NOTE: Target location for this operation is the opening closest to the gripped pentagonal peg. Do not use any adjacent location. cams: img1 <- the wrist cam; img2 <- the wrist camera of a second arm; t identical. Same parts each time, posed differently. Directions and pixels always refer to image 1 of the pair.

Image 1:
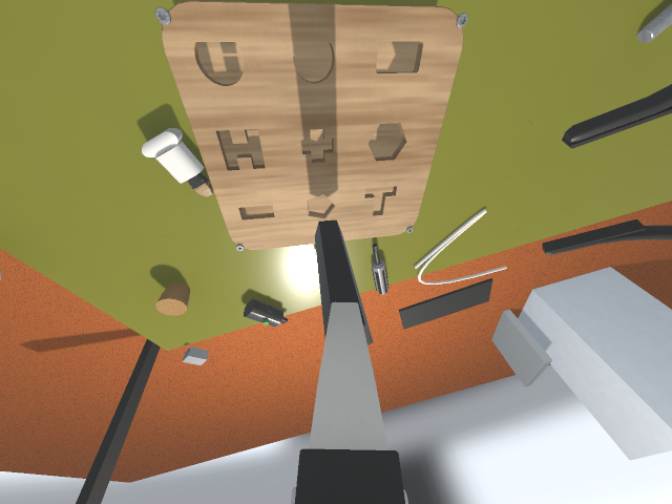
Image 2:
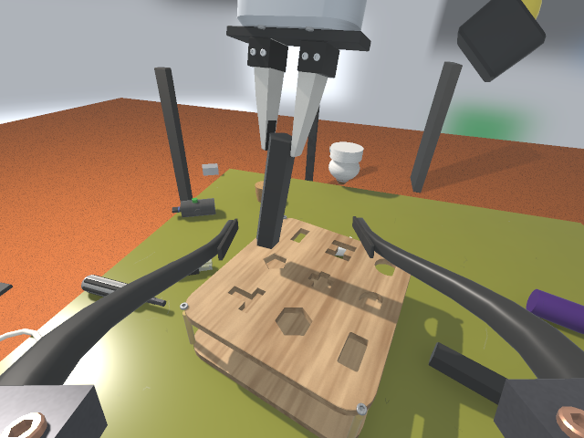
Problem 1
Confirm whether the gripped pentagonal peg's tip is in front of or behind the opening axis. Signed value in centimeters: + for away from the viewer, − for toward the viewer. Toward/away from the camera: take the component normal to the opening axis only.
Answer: 0.9
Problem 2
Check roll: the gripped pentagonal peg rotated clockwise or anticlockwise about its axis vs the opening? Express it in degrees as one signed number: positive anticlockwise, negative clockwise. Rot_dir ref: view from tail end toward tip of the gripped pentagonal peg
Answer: -17.0
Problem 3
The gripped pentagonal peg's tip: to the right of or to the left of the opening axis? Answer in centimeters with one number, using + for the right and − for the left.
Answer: 0.2
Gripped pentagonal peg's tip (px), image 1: (328,231)
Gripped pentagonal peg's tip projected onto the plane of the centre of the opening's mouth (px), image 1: (324,215)

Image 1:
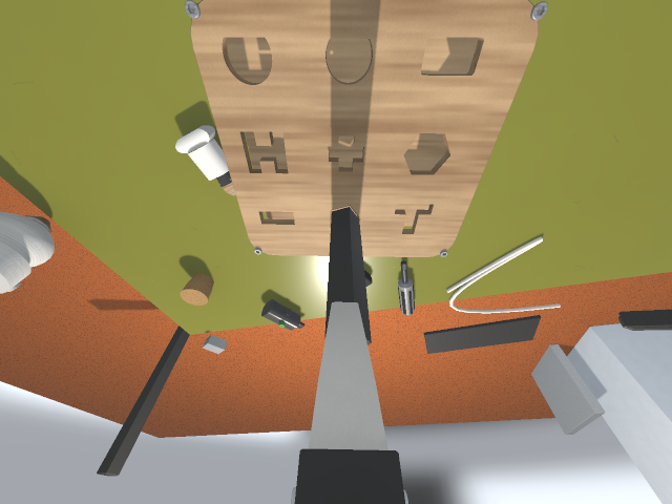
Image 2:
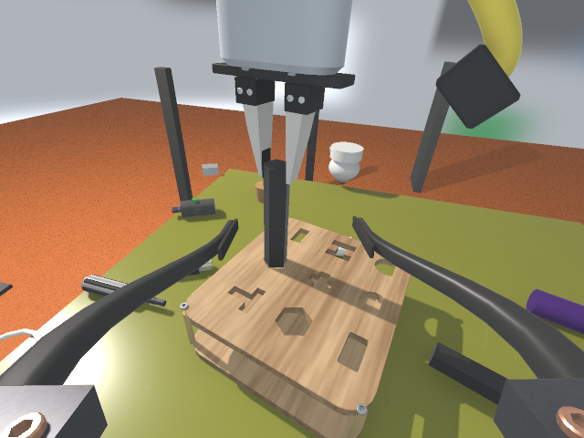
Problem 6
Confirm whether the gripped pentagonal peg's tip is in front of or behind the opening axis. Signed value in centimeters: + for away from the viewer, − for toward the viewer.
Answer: 0.0
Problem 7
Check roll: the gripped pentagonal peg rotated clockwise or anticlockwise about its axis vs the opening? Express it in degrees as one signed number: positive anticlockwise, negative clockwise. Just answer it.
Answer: 0.0
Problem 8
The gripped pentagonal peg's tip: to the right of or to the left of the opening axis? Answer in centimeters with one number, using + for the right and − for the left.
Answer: 0.0
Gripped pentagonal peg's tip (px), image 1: (344,219)
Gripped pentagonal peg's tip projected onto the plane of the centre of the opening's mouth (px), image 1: (344,219)

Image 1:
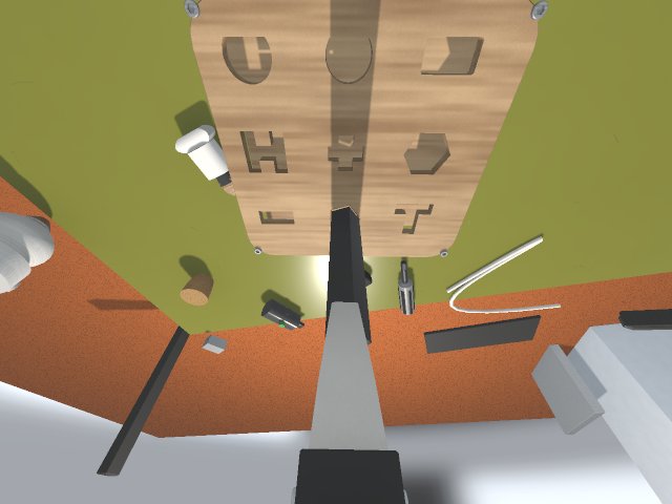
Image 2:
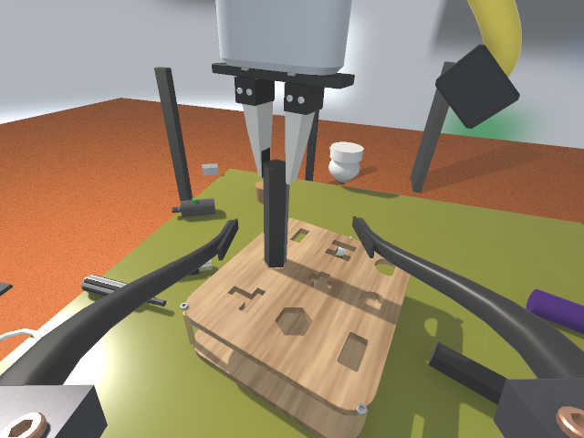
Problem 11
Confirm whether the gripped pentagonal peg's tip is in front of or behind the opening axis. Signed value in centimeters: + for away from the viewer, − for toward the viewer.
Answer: 0.0
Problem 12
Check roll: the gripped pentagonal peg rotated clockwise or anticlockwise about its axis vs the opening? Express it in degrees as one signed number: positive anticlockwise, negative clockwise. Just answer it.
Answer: 0.0
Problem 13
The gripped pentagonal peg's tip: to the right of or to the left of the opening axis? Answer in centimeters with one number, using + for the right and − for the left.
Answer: 0.0
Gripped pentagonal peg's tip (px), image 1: (343,219)
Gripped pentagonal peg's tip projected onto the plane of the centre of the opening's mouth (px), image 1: (343,218)

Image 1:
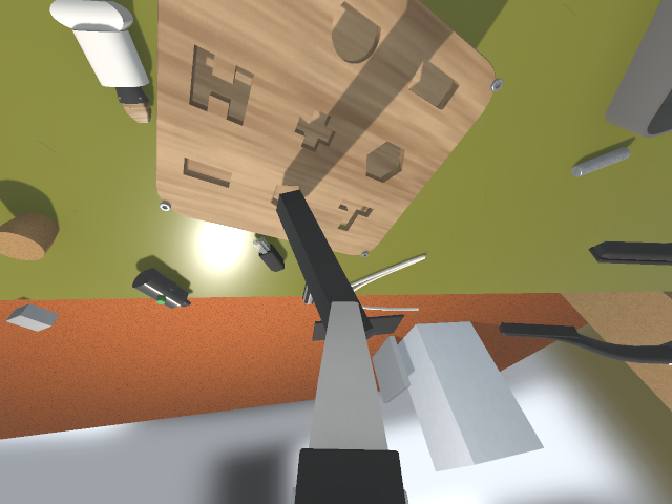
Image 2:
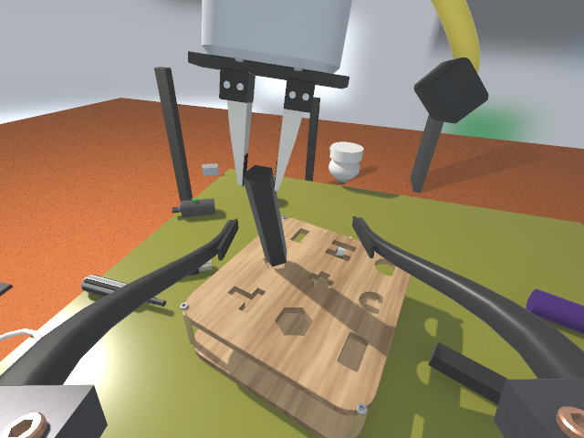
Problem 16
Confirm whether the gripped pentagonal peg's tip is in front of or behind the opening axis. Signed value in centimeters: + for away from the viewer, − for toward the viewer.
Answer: -0.1
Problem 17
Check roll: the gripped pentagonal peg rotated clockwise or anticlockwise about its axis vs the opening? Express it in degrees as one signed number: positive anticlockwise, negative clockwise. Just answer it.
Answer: 8.0
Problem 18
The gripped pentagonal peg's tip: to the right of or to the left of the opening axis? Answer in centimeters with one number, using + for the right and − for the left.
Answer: 0.2
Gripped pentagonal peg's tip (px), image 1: (291,202)
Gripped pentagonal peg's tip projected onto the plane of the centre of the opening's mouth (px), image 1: (290,196)

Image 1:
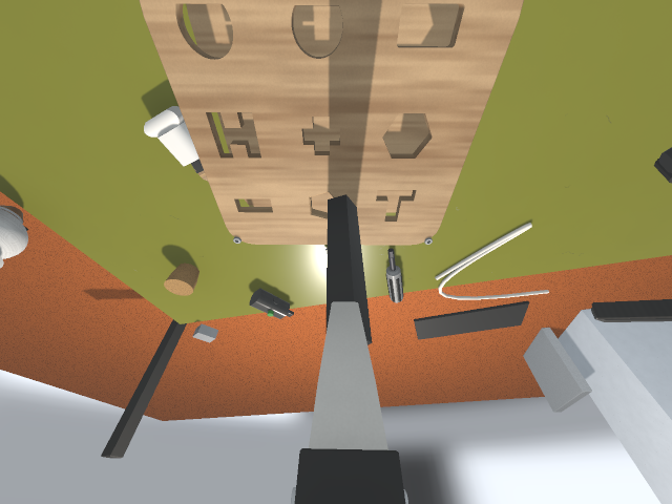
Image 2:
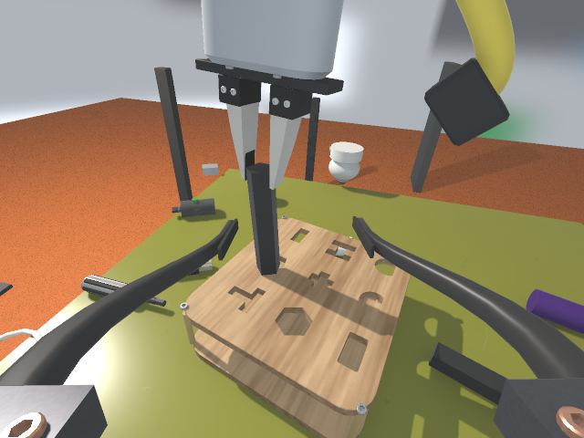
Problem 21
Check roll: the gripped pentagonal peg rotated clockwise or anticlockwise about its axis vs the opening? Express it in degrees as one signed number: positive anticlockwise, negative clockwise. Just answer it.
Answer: 0.0
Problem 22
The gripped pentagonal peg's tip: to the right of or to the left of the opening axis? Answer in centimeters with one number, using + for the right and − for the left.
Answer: 1.2
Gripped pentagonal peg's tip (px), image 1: (340,207)
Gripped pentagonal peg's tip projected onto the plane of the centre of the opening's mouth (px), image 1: (340,206)
